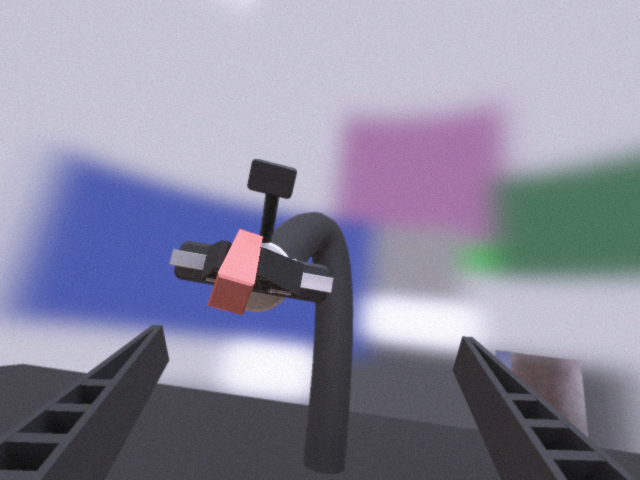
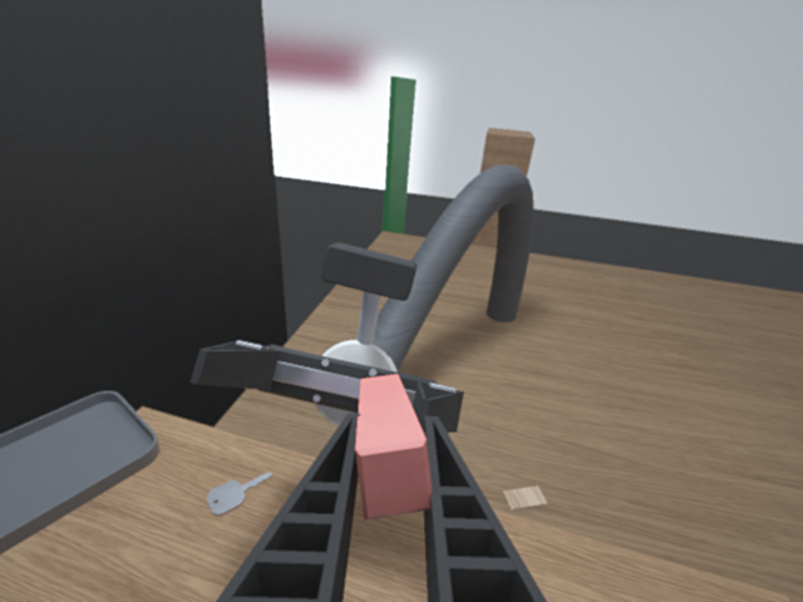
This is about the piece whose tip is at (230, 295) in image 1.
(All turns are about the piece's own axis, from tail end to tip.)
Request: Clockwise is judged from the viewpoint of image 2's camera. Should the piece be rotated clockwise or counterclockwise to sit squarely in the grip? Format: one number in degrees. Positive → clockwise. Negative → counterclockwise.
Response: +9
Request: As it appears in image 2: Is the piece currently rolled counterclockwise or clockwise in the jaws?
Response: counterclockwise
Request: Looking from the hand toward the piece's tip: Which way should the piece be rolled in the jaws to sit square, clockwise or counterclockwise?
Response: clockwise
